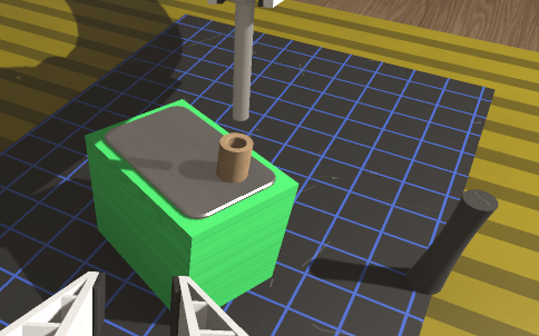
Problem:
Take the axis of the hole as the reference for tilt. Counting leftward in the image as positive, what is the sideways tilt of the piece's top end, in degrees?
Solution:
6.0°
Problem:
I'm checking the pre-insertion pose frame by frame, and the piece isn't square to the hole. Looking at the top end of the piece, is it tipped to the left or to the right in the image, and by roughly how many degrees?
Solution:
To the left, about 6.0°
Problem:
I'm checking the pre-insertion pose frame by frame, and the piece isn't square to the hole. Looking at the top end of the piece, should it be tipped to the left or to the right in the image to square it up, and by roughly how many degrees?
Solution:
To the right, about 6.0°
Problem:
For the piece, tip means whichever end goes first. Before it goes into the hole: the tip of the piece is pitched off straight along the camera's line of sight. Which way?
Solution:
Toward the lens
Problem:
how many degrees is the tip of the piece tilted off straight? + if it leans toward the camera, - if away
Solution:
+1.8°
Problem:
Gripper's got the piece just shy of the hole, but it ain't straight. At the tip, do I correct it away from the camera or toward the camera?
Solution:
Away
